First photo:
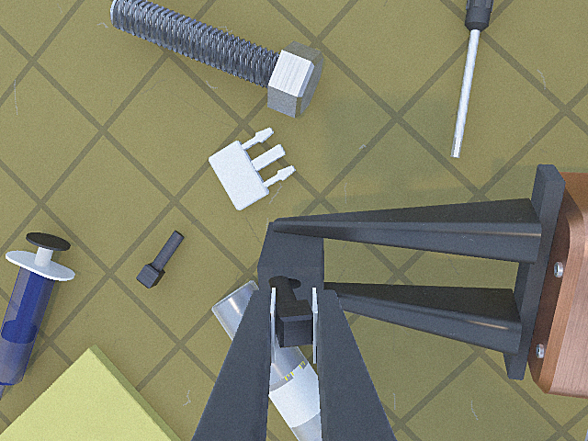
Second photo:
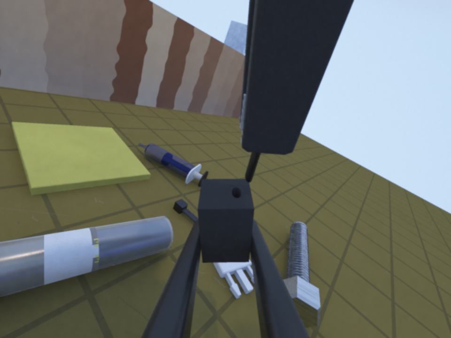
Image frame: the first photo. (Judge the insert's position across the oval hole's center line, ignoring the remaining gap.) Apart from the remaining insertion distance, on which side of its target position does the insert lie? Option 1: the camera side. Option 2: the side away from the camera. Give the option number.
1

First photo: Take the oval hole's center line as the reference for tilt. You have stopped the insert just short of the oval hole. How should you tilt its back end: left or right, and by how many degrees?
Left, 13°

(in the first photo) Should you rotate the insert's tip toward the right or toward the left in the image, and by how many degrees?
Toward the right, 13°

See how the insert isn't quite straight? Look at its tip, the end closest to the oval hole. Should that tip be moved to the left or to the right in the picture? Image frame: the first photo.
Right

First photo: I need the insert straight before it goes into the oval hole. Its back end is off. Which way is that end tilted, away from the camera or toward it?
Toward the camera.

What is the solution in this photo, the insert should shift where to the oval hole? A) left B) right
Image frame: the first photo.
B
